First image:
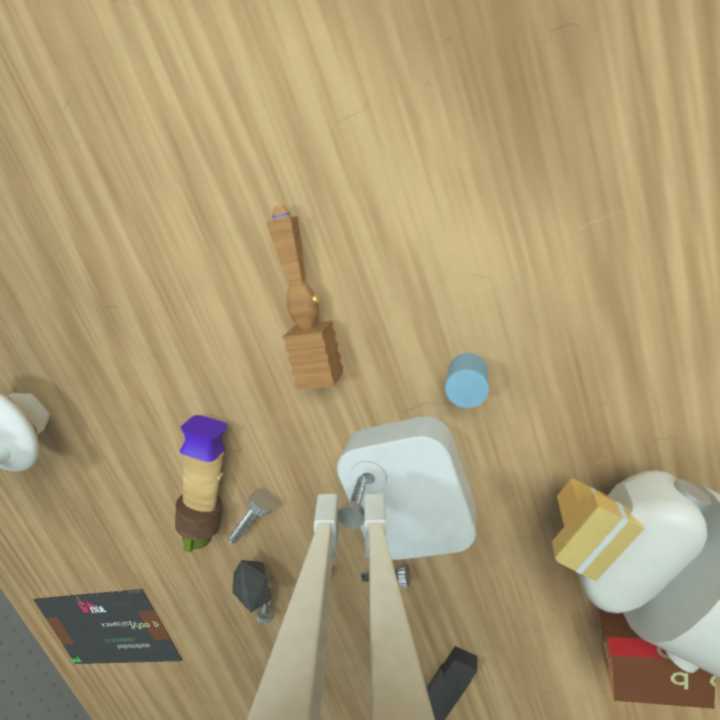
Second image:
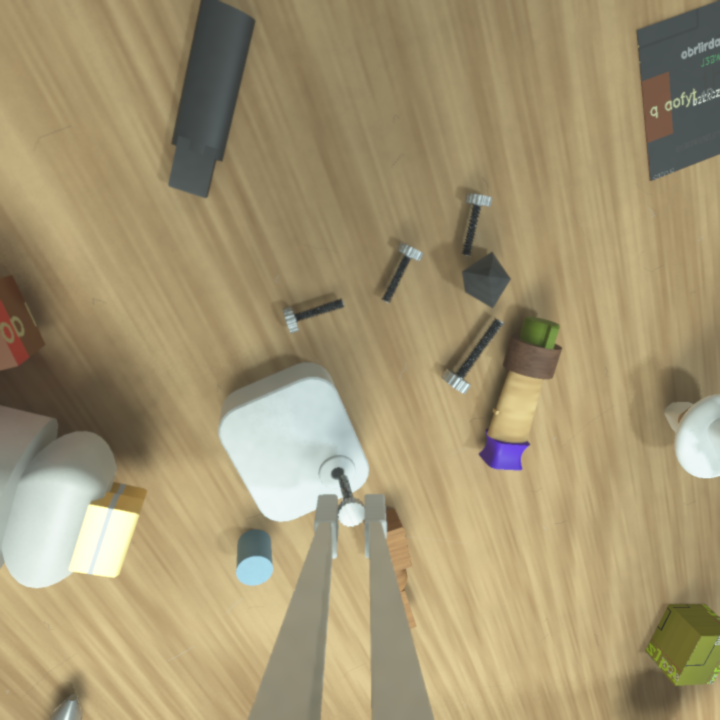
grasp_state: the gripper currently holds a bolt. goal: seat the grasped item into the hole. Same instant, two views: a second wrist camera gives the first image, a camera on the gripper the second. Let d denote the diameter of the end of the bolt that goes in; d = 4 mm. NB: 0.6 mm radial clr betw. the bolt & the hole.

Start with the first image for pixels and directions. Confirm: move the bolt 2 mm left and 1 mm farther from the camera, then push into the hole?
Not yet. That move goes the wrong way. Swing the bolt's rear end 2° left, pivoting on its tip. Move the bolt 2 mm right and 1 mm farther from the camera. Then push it straight in.
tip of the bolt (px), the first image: (362, 479)
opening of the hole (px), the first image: (367, 478)
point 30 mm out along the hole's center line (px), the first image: (348, 532)
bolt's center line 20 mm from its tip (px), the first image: (351, 514)
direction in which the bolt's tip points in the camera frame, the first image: [0.19, -0.36, 0.91]
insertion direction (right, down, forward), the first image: [0.22, -0.35, 0.91]
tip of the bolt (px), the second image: (343, 479)
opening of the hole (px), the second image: (337, 473)
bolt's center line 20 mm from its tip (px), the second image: (351, 511)
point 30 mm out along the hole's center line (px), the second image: (353, 523)
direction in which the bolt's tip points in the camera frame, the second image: [-0.17, -0.31, 0.93]
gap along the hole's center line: 3 mm
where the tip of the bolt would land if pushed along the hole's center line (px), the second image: (342, 475)
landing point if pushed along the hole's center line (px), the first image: (363, 475)
